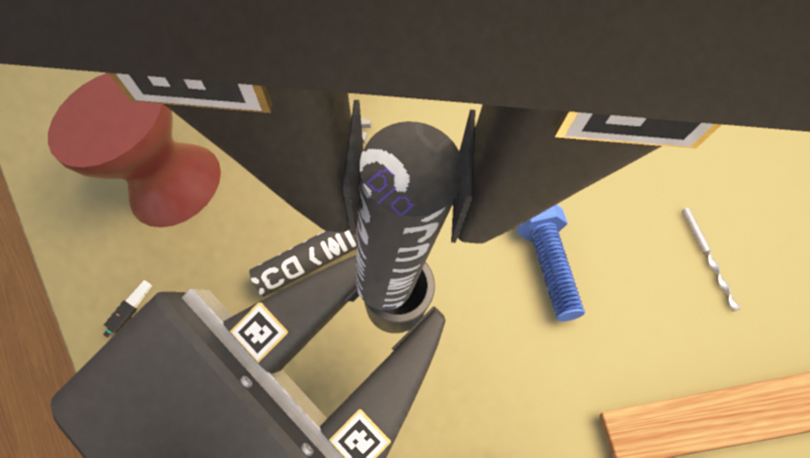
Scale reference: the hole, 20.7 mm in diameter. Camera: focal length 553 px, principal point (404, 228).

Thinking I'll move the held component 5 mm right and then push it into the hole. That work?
No. Swing the held component's back end 3° left and 4° down in the image, pivoting on its tip. Then make that move, and push it straight in.
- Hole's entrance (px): (398, 285)
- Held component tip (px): (384, 281)
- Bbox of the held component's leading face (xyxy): [356, 254, 412, 309]
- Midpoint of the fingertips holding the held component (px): (406, 201)
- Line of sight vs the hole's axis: 10°
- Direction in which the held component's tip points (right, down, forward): [-0.09, 0.32, 0.94]
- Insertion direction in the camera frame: [-0.04, 0.26, 0.96]
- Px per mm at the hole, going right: 2.9
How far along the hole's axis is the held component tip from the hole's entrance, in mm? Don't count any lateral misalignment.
Unclear from nearly end-on: about 0 to 13 mm. A side view would help.
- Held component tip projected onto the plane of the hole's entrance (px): (384, 284)
